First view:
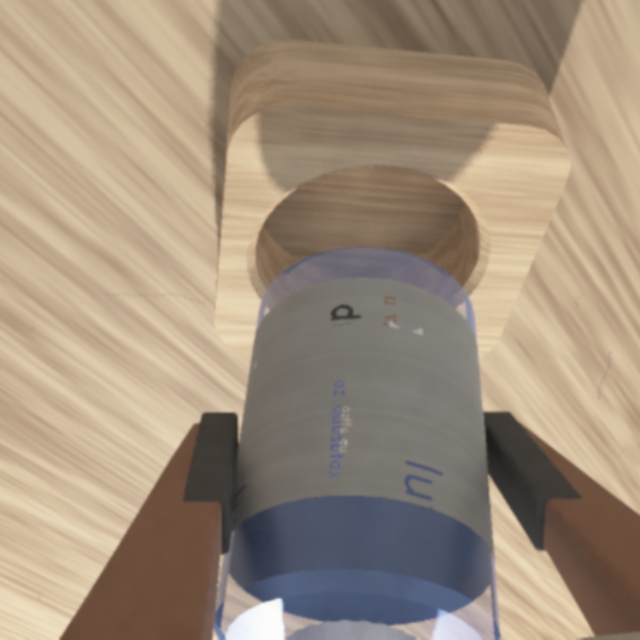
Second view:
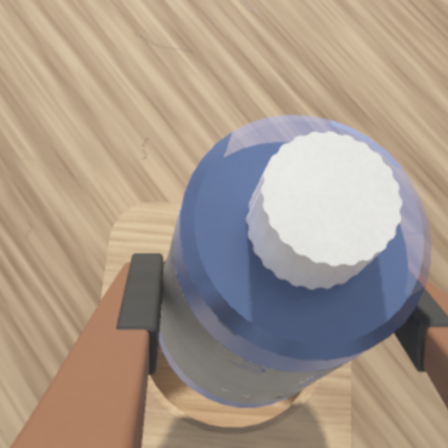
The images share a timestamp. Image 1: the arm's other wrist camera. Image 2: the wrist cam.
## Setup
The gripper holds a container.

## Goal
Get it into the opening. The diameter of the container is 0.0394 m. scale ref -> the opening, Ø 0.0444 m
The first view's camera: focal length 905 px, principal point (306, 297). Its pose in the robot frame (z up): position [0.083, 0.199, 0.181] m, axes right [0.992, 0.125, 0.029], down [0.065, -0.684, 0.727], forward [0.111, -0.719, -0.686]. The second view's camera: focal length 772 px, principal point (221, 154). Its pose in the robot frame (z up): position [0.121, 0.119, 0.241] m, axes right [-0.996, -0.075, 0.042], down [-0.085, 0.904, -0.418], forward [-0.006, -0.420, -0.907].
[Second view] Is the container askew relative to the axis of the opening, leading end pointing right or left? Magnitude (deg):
6° left
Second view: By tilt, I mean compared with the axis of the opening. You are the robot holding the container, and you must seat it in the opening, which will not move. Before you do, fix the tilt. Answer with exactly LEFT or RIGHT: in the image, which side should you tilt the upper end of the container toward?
LEFT
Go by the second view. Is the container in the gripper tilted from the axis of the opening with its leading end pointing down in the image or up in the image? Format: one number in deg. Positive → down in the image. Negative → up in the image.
0
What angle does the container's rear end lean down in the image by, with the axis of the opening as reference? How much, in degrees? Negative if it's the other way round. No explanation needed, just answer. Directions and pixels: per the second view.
0
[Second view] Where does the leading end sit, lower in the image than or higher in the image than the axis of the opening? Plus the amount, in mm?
0.5 mm lower
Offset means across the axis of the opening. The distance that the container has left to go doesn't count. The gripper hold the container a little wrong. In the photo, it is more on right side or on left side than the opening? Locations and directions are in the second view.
Right side
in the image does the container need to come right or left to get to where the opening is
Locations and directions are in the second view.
left
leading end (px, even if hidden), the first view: (365, 318)
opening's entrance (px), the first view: (368, 261)
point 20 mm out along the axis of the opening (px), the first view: (376, 338)
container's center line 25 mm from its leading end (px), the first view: (362, 429)
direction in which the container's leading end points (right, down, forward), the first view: [0.07, -0.72, 0.69]
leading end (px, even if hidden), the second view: (243, 316)
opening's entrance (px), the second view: (231, 329)
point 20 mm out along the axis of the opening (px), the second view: (236, 309)
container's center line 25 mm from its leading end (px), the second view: (264, 288)
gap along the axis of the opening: 15.4 mm
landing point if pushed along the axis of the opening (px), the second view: (238, 331)
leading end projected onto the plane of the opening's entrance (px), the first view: (360, 259)
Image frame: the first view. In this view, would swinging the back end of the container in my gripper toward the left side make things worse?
Yes
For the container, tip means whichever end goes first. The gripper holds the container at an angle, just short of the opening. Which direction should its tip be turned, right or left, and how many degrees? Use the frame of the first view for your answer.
Left, 6 degrees
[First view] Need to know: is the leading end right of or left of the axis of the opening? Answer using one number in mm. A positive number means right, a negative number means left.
-1.6
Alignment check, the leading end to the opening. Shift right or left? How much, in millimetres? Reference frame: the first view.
1.6 mm right
